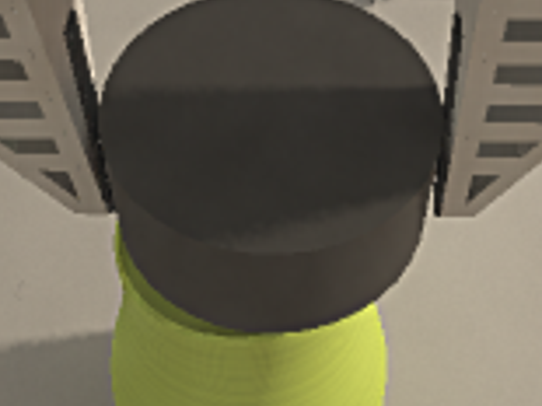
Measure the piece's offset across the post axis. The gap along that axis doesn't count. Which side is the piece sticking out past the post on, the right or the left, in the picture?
right

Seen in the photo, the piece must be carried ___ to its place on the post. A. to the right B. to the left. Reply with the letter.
B

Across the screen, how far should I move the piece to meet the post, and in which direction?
4.8 mm to the left
